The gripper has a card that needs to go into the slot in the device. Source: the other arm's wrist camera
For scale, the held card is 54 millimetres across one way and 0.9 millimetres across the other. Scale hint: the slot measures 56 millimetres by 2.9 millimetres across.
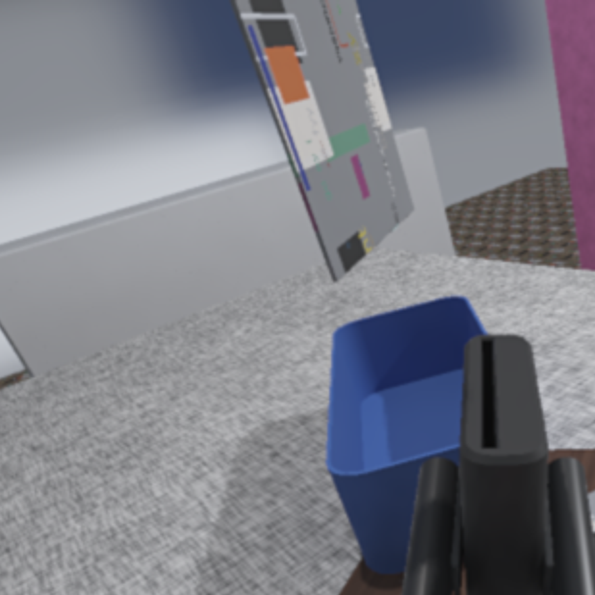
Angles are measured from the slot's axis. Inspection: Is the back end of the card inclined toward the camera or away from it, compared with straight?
The back end is inclined 1.5° away from the camera.
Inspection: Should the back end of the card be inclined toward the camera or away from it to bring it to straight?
The back end should be inclined 1.5° toward the camera.
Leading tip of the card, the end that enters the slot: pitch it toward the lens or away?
Away
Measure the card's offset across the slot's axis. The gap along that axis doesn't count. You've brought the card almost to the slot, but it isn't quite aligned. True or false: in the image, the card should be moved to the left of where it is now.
False
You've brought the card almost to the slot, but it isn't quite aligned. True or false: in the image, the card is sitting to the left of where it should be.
True
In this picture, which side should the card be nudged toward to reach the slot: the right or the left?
It should be nudged toward the right.
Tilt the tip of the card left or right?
Left
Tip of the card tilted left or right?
Right
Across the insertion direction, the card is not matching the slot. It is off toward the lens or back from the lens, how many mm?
Back from the lens, 11 mm.
